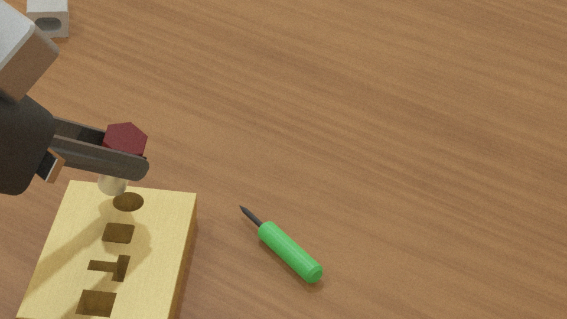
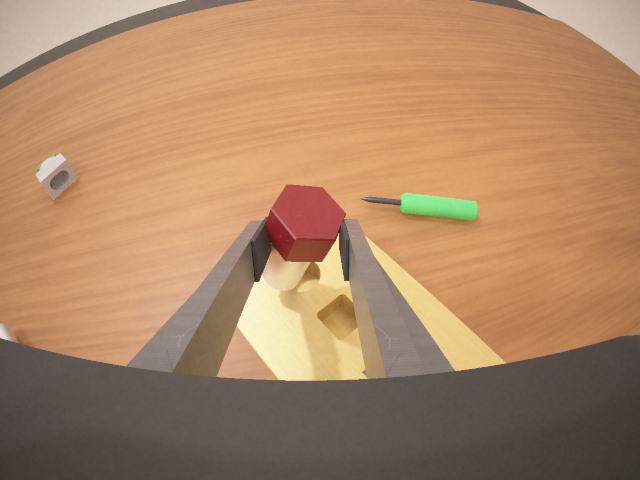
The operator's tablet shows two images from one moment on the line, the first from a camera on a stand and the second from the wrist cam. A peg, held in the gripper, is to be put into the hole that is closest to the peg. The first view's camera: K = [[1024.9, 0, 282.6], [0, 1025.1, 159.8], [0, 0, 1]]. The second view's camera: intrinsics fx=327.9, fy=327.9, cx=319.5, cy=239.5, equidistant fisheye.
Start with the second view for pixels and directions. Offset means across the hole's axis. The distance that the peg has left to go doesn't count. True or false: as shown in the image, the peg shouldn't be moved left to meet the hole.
True
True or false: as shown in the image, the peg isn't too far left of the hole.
False
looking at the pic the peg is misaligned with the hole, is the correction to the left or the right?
to the right
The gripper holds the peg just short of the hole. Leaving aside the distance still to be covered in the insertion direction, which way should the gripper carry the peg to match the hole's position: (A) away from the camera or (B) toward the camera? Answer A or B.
A
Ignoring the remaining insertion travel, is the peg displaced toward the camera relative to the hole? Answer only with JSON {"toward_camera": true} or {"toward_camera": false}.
{"toward_camera": true}
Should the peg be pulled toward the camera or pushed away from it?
pushed
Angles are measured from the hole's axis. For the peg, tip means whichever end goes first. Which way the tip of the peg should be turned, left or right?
It should be turned to the right.
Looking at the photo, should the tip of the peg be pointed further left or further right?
It should be pointed further right.
